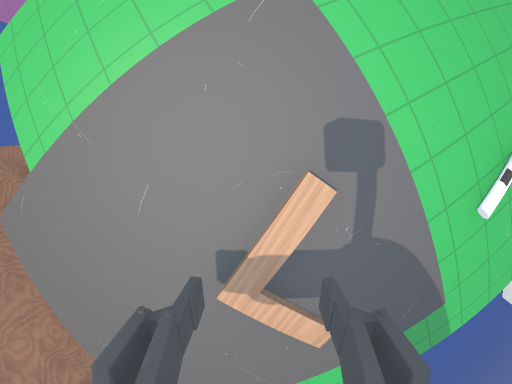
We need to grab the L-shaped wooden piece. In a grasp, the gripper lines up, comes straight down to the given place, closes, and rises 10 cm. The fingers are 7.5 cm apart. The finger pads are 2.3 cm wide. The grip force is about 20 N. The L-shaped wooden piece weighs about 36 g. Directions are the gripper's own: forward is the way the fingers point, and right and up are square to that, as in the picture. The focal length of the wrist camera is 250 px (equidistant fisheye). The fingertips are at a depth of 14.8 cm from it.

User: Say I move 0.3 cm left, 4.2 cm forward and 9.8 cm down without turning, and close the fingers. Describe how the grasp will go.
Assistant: The fingers miss it, and close on air.

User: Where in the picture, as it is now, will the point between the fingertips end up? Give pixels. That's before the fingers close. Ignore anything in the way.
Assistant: (257, 350)

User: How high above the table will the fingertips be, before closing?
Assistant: 0.9 cm
